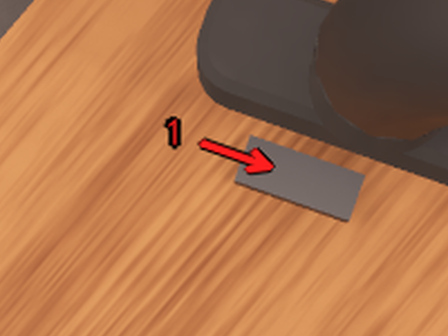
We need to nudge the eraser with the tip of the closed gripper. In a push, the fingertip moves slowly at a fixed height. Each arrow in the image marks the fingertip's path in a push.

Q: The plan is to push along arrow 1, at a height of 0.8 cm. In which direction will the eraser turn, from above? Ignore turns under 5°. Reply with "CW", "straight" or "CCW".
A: straight
